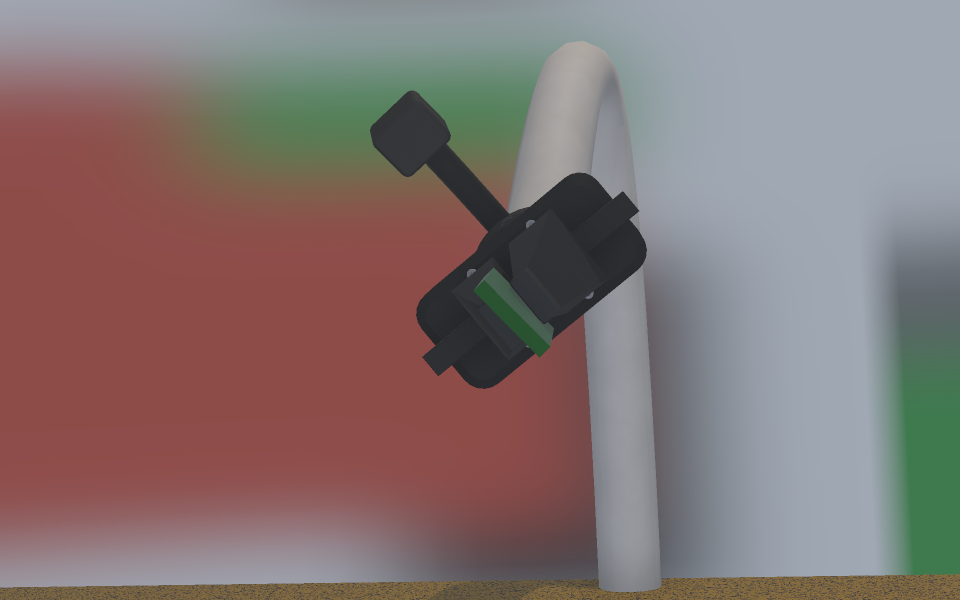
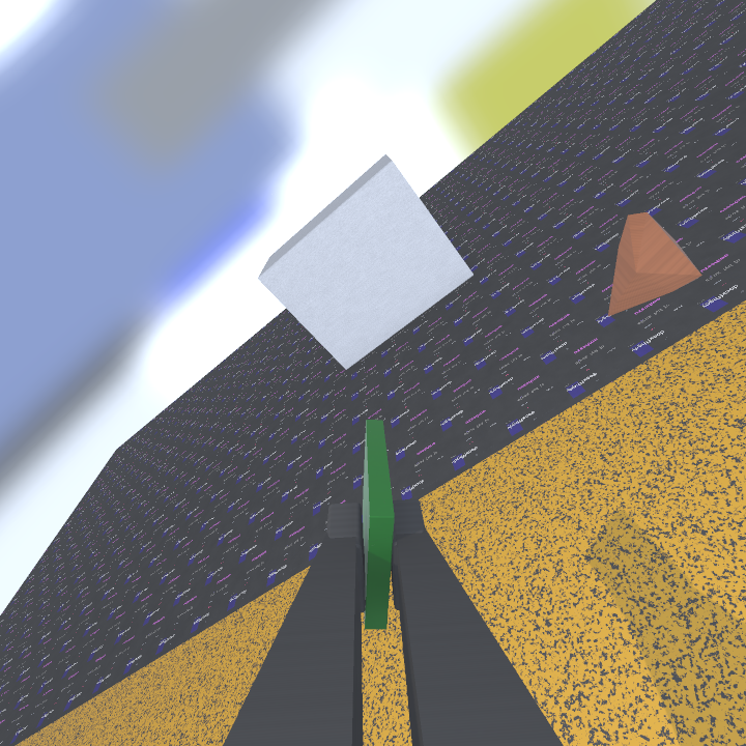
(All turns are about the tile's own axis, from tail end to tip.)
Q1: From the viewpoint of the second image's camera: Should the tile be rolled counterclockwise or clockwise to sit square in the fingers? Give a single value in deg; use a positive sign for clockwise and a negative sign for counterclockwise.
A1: -5
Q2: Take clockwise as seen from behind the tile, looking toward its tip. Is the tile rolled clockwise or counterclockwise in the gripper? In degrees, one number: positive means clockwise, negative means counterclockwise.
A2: 5
